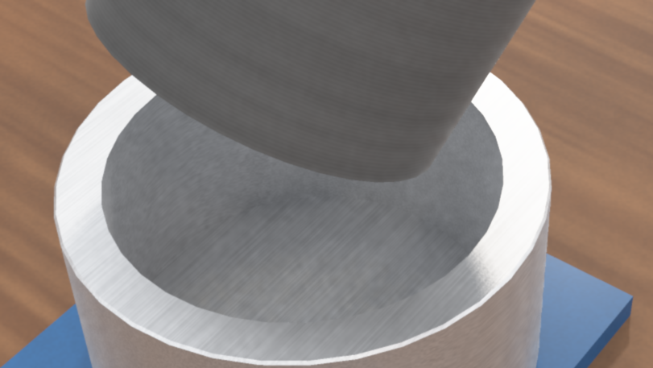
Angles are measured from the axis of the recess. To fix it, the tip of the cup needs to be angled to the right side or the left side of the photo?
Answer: It needs to be angled to the right side.
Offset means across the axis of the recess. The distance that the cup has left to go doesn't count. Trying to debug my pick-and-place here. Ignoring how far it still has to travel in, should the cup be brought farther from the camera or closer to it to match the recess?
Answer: Closer
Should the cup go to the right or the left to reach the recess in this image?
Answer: The right
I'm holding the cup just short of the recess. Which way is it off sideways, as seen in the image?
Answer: Left.
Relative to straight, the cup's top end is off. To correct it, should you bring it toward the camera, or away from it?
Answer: toward
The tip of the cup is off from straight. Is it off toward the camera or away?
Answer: toward
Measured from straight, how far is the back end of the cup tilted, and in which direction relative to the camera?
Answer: 16°, away from the camera
